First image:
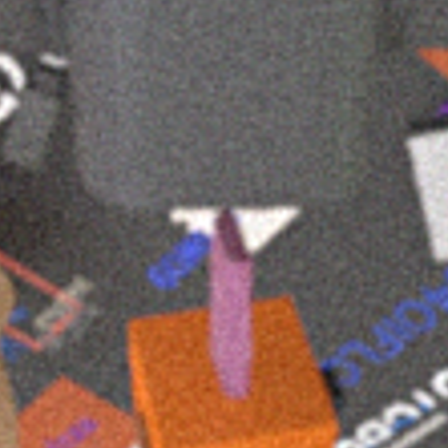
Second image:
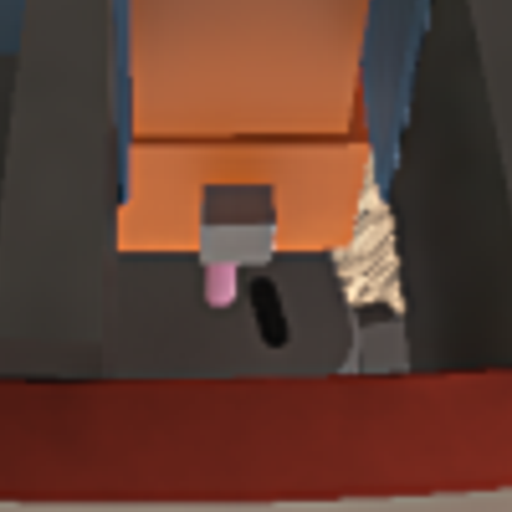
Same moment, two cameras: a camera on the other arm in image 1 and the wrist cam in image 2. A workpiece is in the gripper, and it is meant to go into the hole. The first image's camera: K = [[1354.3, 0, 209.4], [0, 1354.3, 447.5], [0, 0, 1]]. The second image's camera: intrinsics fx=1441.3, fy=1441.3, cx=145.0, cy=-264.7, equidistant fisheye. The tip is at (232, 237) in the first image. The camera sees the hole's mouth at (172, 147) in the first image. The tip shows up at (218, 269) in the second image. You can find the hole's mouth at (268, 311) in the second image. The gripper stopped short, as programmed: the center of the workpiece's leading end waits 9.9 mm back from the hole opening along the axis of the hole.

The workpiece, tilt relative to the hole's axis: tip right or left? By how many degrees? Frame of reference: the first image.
0 degrees

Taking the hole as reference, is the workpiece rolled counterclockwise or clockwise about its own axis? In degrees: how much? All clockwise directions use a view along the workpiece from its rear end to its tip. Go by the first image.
11 degrees clockwise

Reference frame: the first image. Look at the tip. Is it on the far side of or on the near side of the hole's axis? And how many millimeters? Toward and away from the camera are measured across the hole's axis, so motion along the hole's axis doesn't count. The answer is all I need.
0.3 mm to the near side

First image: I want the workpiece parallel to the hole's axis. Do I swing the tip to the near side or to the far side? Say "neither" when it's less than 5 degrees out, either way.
neither
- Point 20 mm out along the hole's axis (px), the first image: (177, 314)
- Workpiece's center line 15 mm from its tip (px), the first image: (230, 352)
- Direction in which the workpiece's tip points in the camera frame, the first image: [0.00, -0.65, -0.76]
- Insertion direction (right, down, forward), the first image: [0.00, -0.65, -0.76]
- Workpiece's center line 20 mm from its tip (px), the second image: (228, 132)
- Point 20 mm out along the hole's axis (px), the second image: (283, 190)
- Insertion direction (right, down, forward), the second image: [0.00, 0.80, 0.60]
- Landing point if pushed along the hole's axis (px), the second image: (214, 325)
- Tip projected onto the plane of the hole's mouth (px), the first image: (233, 149)
